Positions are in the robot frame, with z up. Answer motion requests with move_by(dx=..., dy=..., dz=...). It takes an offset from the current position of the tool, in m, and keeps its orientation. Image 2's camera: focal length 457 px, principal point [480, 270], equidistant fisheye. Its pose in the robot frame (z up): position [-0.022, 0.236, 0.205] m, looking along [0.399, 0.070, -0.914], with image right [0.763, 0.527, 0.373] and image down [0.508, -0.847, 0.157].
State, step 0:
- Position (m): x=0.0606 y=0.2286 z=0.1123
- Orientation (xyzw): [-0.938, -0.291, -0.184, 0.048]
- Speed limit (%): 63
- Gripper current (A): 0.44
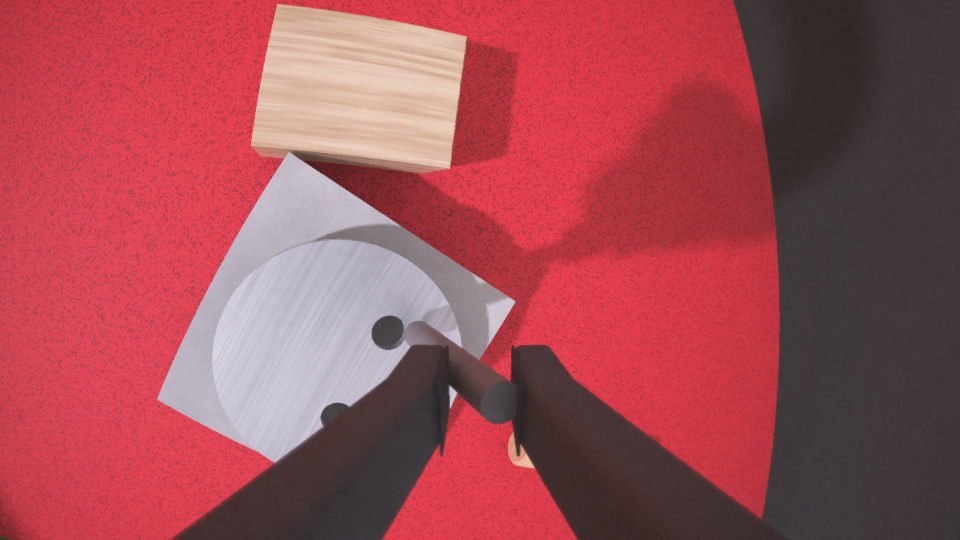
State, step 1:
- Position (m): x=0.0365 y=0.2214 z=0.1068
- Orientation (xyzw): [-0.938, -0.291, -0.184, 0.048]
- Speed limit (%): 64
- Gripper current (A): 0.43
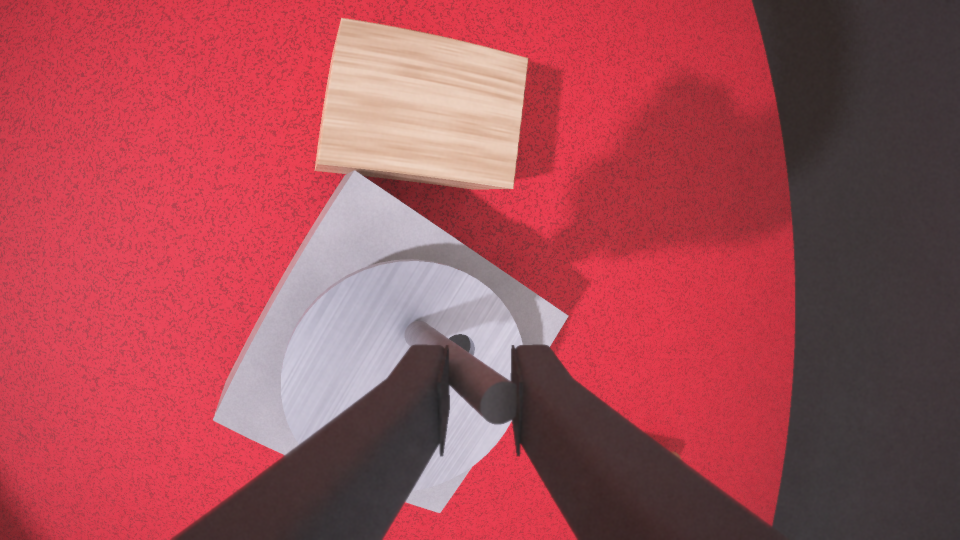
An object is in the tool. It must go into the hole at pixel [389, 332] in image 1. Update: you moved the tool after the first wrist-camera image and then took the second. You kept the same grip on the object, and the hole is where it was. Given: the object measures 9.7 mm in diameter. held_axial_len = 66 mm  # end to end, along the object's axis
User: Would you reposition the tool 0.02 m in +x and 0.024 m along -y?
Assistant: move_by(dx=0.0200, dy=-0.0240, dz=0.0000)
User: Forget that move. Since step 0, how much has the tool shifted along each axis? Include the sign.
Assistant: x=-0.0241 y=-0.0072 z=-0.0055
